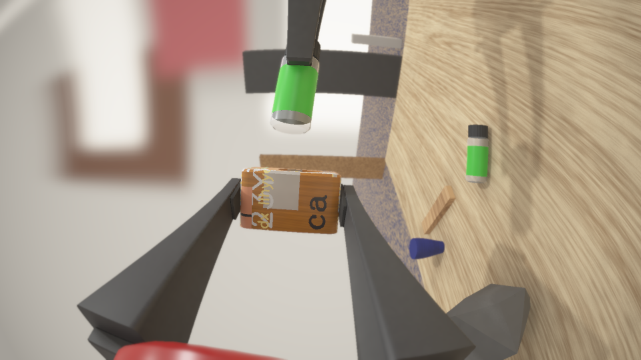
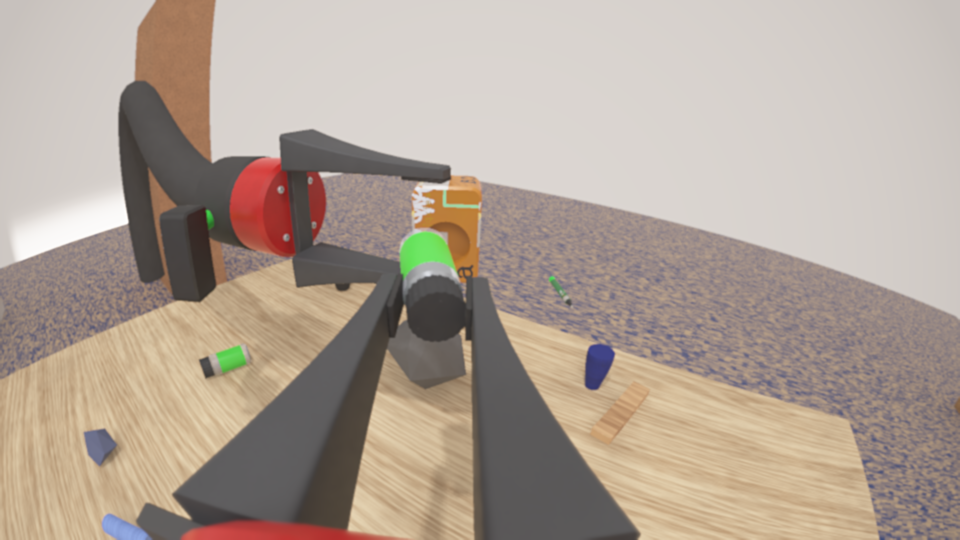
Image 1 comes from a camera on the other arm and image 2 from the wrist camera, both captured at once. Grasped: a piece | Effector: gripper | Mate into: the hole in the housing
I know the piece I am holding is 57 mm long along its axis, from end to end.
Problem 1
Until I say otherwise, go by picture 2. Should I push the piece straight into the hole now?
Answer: No. Tilt the piece's back end 11 degrees to the left, pivoting on its leading end. Shift the piece 11 mm to the right and 5 mm further from the camera. Then slide it straight in.

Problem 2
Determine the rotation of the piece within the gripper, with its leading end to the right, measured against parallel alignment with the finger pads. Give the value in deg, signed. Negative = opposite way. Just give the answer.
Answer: -11
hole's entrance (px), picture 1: [300, 170]
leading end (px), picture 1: [289, 129]
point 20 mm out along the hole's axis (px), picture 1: [302, 136]
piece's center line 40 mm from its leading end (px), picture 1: [299, 67]
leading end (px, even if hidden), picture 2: [423, 248]
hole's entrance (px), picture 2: [445, 245]
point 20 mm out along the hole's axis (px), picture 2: [443, 260]
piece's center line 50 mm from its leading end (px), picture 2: [435, 306]
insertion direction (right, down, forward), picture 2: [-0.03, -0.42, 0.91]
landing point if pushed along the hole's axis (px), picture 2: [427, 232]
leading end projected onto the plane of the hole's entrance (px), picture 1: [287, 170]

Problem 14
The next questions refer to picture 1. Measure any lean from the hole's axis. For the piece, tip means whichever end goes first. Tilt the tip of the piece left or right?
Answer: Right

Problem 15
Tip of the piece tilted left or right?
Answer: Left

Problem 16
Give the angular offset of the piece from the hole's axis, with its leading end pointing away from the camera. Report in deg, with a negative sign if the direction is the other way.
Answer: -11

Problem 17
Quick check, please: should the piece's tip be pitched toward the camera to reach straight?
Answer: No
